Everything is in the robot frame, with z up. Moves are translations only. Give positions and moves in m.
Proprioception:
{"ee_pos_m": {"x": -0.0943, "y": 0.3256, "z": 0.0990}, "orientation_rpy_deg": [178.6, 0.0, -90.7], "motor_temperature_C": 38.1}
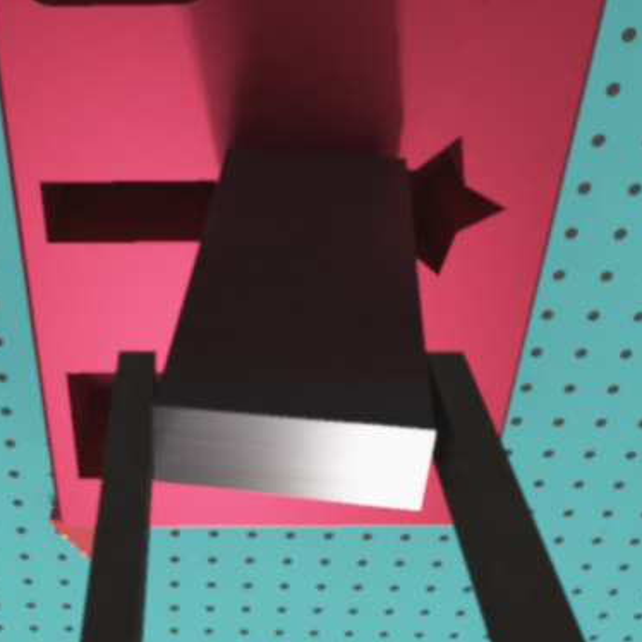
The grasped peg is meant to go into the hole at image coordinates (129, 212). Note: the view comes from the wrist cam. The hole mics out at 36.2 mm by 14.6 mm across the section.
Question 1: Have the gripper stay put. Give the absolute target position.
{"x": -0.0943, "y": 0.3256, "z": 0.0990}
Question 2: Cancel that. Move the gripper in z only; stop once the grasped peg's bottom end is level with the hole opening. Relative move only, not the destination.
{"x": 0.0000, "y": 0.0000, "z": -0.0037}
